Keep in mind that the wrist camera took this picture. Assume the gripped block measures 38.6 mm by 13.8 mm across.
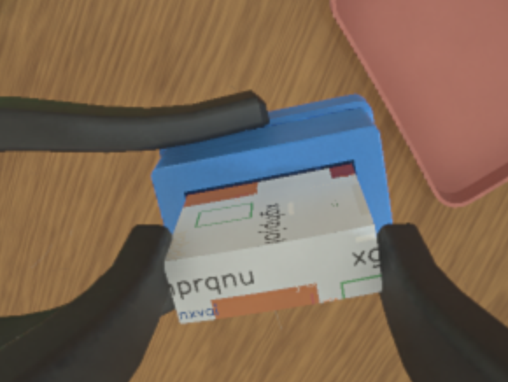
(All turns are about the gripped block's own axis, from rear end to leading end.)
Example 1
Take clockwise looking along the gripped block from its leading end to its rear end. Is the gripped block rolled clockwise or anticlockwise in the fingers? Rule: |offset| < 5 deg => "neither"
Clockwise
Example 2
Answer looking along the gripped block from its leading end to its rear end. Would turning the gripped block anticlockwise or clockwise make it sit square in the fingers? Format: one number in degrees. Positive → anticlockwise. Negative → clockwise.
11
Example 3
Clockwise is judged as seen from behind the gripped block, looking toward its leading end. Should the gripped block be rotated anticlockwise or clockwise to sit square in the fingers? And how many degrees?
Clockwise, 11 deg
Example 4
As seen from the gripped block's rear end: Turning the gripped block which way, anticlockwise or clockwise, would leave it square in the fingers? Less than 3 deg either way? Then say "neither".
Clockwise
